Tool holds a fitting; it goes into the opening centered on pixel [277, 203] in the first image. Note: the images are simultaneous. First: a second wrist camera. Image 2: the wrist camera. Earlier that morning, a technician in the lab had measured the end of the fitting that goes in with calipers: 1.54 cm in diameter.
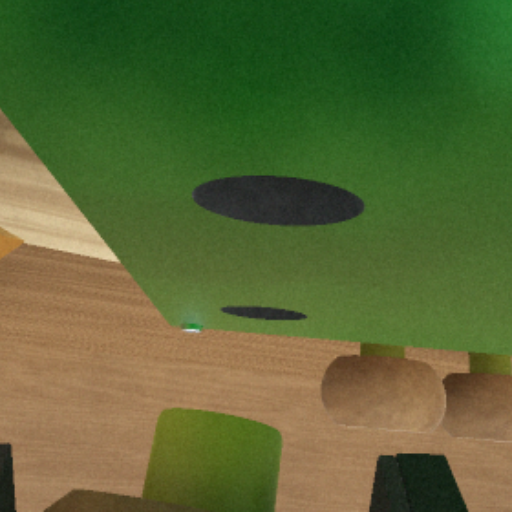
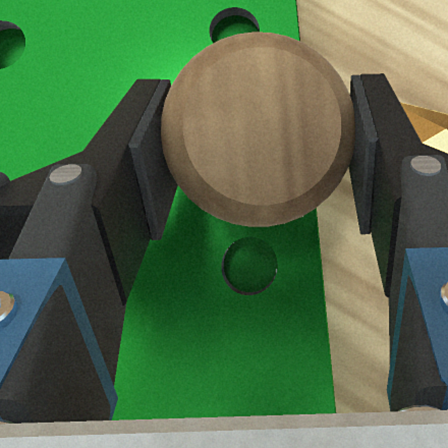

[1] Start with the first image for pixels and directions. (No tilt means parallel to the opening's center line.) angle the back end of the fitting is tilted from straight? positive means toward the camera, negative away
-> +7.8°
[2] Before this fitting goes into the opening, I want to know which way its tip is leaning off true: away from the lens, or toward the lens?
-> Away from the lens
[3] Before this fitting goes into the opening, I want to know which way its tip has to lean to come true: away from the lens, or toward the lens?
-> Toward the lens
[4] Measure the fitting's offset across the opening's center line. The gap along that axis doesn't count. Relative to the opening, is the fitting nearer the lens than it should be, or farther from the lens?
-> Farther
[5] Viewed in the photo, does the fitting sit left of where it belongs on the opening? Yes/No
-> Yes
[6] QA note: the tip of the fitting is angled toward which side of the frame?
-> Right
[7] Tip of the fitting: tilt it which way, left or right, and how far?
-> 4.5° to the left
